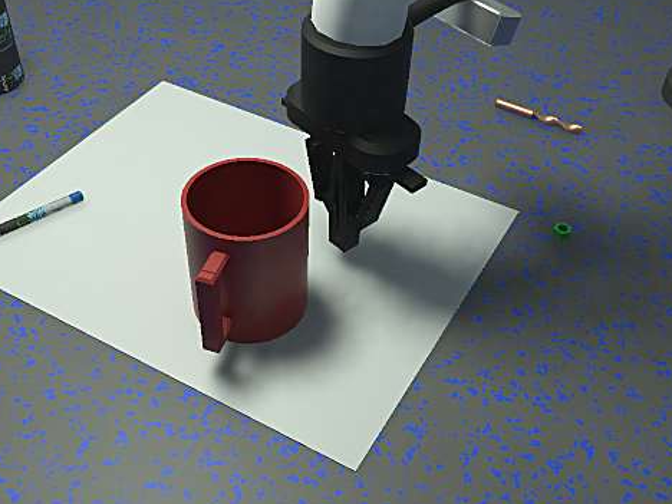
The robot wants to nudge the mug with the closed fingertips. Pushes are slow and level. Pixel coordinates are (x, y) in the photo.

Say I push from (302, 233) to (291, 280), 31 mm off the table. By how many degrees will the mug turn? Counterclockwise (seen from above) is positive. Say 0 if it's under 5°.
-27
